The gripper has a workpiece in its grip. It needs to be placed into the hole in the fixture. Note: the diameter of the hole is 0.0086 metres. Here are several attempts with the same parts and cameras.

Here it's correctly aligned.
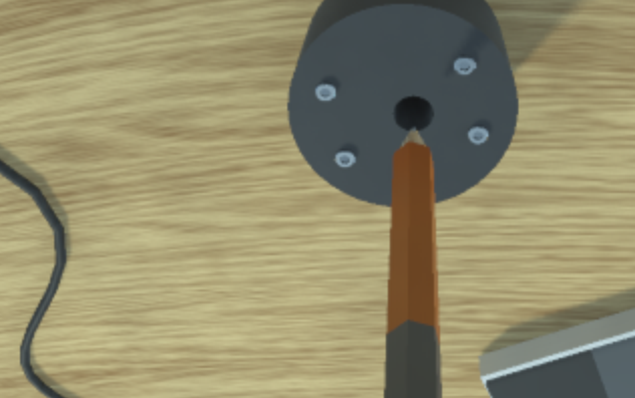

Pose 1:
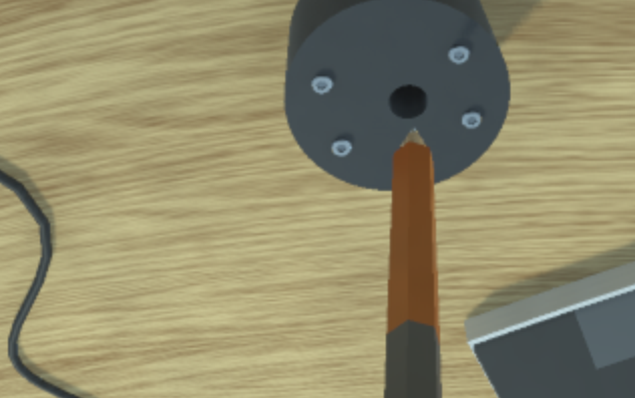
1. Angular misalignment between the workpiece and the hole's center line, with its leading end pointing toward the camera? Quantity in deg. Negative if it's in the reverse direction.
-5

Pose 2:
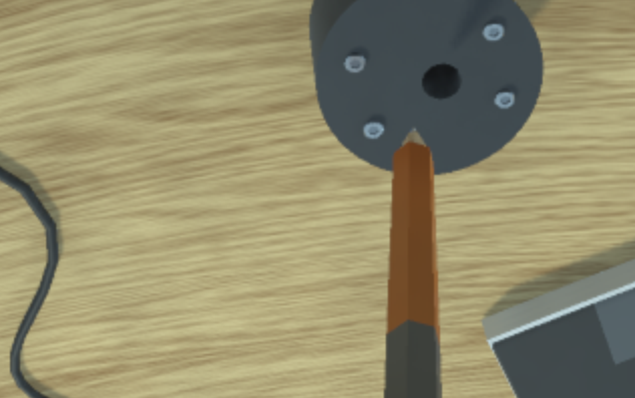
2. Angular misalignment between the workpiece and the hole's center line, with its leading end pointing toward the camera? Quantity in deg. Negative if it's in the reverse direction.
-4

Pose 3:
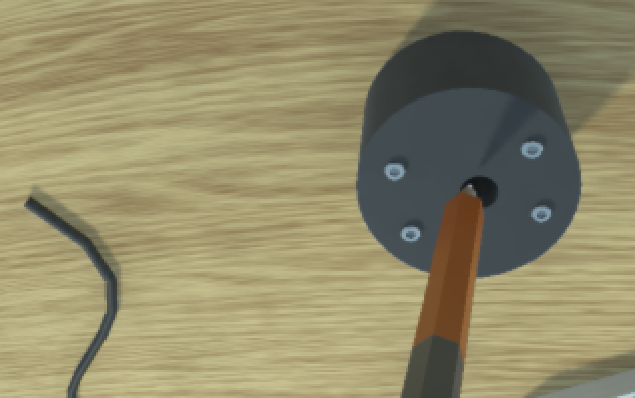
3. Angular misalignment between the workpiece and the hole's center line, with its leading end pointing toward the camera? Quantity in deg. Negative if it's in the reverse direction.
-10
